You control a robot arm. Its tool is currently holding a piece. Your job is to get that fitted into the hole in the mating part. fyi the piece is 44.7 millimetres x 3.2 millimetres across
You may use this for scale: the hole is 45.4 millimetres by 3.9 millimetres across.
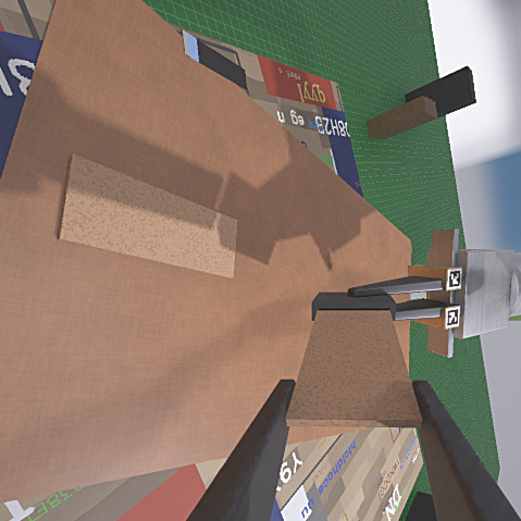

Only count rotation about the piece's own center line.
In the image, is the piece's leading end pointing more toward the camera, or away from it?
away
